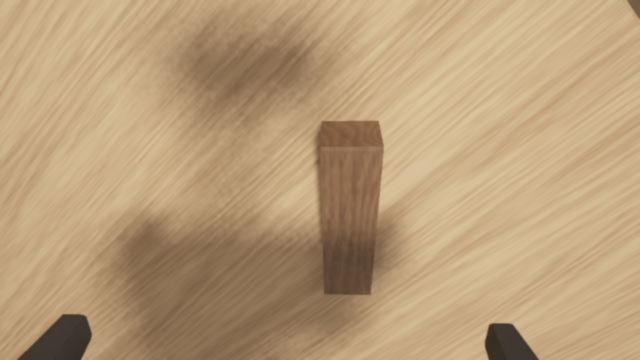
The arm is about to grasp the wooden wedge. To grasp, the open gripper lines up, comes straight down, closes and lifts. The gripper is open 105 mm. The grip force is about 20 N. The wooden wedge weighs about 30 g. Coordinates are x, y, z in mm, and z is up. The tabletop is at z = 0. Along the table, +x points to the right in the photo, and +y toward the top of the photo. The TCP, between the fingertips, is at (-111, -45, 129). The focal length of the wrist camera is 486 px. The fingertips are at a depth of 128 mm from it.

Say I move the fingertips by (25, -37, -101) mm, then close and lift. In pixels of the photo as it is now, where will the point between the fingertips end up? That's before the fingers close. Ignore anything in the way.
(357, 223)

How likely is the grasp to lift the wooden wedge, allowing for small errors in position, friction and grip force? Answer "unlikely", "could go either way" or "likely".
unlikely

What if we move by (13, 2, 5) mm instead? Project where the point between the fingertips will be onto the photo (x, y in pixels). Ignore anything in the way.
(337, 340)

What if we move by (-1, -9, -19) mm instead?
(288, 302)

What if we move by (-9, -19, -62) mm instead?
(278, 242)

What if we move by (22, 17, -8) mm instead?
(371, 258)

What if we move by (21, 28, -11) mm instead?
(367, 217)
